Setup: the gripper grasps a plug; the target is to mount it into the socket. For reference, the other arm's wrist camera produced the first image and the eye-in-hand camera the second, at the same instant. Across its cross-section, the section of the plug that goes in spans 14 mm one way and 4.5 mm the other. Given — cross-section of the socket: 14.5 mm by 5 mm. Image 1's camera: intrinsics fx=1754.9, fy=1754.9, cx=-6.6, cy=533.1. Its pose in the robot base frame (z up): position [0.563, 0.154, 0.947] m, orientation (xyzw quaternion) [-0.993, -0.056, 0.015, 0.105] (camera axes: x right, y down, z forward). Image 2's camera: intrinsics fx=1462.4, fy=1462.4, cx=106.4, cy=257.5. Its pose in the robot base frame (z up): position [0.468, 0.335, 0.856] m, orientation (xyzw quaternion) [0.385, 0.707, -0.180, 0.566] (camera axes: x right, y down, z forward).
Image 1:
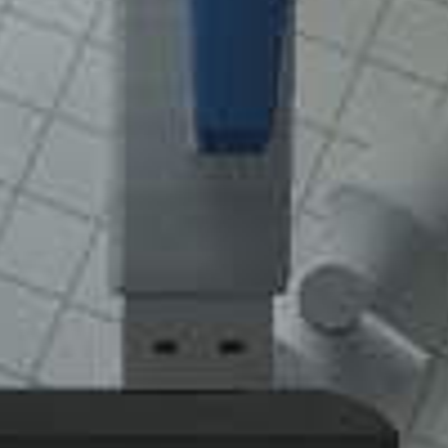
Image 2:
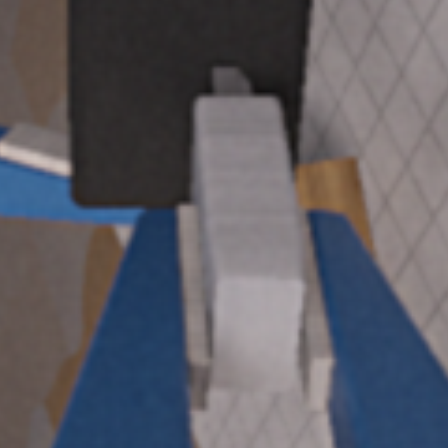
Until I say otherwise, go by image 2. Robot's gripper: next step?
It's lined up and straight, so push it straight in.
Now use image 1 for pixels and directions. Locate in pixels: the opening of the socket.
[194, 392]
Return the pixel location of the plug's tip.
[194, 390]
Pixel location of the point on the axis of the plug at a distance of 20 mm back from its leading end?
[198, 177]
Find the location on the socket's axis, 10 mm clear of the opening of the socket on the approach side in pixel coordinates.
[196, 286]
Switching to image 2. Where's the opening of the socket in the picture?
[228, 115]
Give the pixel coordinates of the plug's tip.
[228, 116]
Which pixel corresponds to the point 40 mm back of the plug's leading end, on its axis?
[253, 316]
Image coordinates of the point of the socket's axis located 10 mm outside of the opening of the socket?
[234, 158]
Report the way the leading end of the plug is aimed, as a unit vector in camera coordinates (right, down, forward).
[0.01, -0.58, 0.81]
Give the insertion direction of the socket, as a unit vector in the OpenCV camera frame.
[0.01, -0.58, 0.81]
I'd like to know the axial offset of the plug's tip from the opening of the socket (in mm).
0.1 mm
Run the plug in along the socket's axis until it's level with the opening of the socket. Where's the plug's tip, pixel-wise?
[228, 115]
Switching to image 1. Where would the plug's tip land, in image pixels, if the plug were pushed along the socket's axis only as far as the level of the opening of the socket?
[194, 392]
